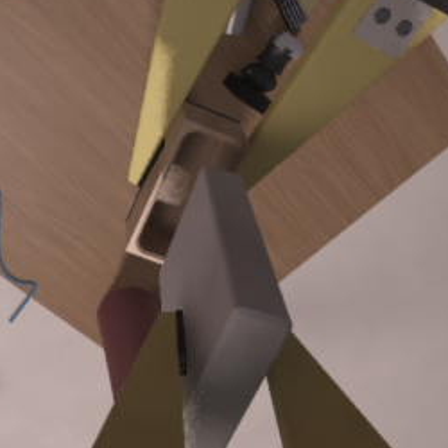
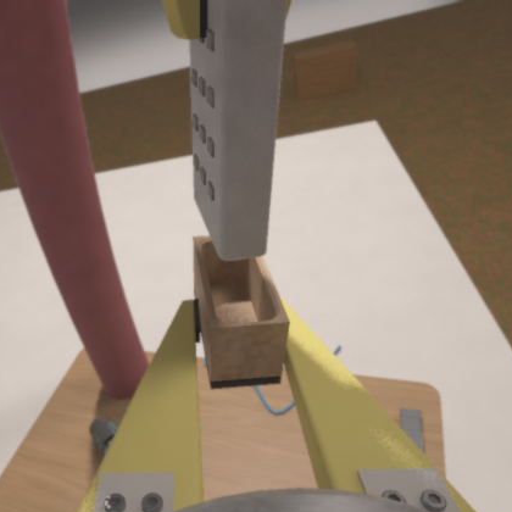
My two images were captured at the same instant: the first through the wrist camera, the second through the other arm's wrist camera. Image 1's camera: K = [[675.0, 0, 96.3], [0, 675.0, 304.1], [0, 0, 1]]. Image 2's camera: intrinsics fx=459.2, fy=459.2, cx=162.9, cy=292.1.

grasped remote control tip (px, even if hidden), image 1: (198, 227)
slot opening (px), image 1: (184, 200)
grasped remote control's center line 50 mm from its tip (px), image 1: (213, 313)
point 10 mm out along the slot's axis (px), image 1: (186, 212)
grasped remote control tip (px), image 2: (226, 225)
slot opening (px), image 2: (235, 273)
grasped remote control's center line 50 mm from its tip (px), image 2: (229, 44)
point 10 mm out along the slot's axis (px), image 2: (236, 248)
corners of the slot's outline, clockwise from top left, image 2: (199, 239), (248, 235), (279, 317), (218, 322)
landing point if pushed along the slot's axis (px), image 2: (224, 274)
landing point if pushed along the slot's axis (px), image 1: (194, 204)
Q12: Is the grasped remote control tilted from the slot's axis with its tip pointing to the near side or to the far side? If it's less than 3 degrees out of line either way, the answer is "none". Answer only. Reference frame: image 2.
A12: none
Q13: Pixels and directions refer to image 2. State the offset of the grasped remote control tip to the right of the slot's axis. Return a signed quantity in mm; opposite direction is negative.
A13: -3.5
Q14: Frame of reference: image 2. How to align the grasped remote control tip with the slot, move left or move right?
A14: right
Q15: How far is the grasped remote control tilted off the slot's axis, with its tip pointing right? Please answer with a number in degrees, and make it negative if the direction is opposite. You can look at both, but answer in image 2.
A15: +1
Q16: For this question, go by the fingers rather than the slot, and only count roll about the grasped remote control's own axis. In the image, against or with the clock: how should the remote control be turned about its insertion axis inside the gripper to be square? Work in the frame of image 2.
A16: against the clock
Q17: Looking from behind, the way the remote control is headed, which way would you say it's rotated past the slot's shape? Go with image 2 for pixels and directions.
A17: Counterclockwise.
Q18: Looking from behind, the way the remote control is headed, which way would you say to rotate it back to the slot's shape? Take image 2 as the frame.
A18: Clockwise.
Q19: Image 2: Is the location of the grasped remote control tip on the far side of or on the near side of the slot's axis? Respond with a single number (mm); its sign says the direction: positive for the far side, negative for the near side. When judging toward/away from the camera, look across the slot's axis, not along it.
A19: -0.5
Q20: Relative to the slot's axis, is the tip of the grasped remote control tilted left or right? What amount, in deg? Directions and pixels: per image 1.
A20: 0 degrees
